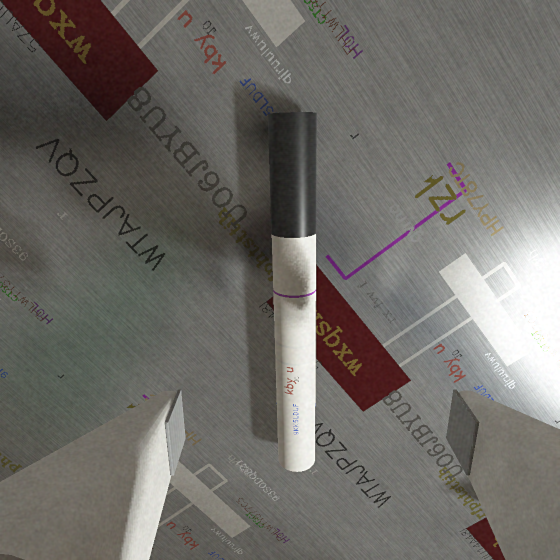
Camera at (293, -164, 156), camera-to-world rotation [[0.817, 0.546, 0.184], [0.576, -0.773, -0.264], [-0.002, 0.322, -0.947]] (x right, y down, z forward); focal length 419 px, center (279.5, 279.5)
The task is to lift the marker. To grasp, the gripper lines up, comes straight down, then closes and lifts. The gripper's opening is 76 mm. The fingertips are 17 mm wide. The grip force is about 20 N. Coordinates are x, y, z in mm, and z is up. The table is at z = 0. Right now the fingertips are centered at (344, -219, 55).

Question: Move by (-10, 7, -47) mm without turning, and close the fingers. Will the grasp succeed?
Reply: Yes

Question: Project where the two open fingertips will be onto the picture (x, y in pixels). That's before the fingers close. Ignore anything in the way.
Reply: (197, 311) and (394, 310)
